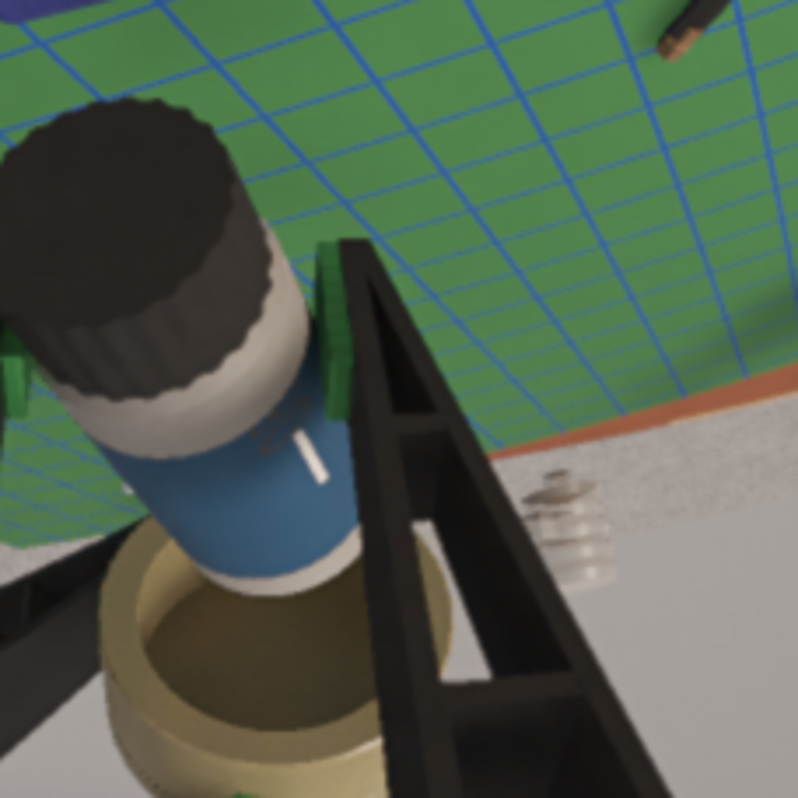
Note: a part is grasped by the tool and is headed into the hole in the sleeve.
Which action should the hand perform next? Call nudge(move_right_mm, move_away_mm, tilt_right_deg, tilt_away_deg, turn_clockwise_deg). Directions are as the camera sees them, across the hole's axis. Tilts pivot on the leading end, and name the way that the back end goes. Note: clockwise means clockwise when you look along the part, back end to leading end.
nudge(0.4, -2.4, 16, 12, 0)
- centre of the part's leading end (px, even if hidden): x=281, y=503
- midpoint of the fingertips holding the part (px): x=177, y=270
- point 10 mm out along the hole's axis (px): x=280, y=569
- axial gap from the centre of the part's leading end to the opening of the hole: 21 mm
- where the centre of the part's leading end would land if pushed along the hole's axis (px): x=274, y=594
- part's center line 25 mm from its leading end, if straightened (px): x=292, y=363
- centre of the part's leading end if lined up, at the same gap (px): x=284, y=520
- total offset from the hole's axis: 2 mm
